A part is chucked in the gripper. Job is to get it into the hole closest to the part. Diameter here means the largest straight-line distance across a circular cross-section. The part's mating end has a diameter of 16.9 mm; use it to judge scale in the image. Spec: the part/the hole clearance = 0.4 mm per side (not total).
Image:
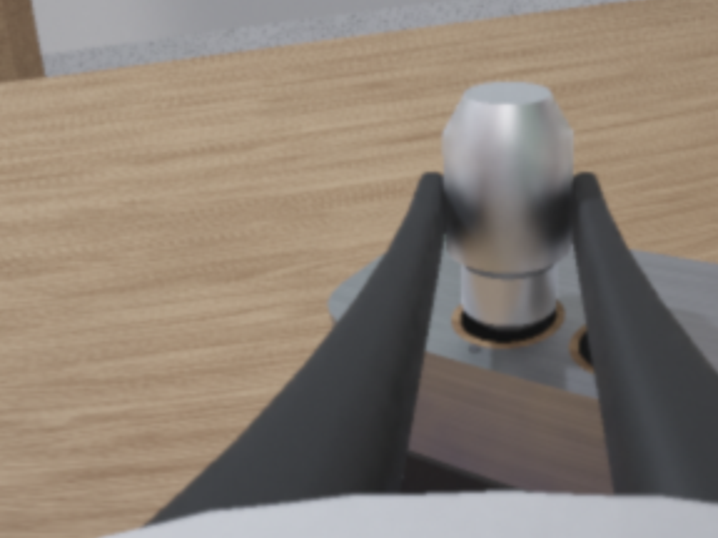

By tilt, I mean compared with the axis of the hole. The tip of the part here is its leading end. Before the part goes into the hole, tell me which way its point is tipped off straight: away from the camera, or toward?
Toward
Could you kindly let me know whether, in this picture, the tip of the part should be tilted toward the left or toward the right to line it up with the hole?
The tip should be tilted toward the right.
